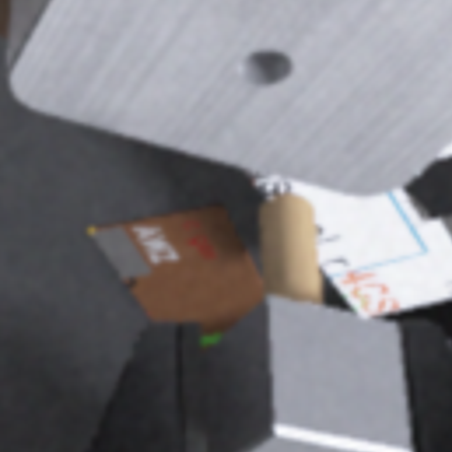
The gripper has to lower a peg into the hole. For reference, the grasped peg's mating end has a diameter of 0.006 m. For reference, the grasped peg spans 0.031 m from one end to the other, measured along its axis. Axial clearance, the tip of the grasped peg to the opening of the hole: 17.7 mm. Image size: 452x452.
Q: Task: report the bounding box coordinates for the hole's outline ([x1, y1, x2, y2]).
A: [238, 50, 292, 85]

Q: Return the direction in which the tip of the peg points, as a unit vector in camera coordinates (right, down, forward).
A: [0.01, -0.87, 0.49]

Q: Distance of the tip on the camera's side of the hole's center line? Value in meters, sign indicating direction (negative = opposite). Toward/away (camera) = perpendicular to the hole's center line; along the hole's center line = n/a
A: -0.002

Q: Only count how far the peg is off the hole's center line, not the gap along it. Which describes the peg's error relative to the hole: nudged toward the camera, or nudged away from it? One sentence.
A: It's nudged away from the camera.

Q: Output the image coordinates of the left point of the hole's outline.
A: (238, 70)

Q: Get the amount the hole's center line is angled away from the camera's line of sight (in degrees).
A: 50 degrees

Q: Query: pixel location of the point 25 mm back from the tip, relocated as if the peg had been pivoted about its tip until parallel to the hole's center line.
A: (301, 413)

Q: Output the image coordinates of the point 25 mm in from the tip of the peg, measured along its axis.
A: (299, 413)

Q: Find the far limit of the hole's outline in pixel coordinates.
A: (267, 85)

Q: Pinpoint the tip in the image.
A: (286, 203)

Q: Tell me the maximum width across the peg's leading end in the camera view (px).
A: 38 px

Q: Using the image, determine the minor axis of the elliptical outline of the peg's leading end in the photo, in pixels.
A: 21 px

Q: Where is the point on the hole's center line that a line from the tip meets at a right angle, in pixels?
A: (273, 195)

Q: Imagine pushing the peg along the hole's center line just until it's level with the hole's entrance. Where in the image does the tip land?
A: (277, 76)
